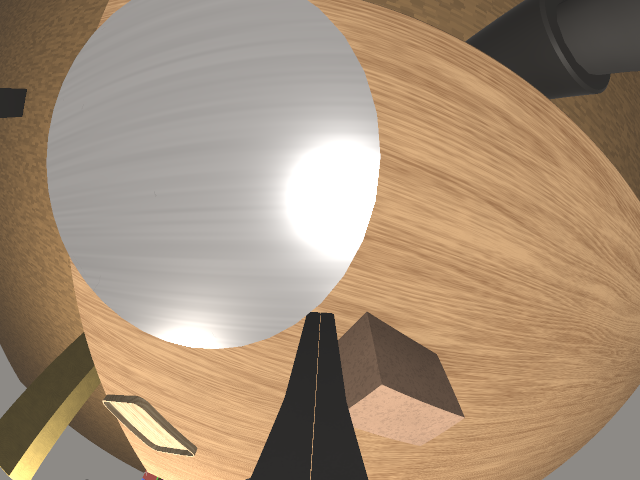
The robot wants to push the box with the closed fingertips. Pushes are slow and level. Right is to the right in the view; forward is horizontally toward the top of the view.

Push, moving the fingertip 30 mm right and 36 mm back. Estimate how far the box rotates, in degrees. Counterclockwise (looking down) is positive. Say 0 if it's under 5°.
0

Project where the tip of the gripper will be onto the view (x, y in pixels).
(371, 363)
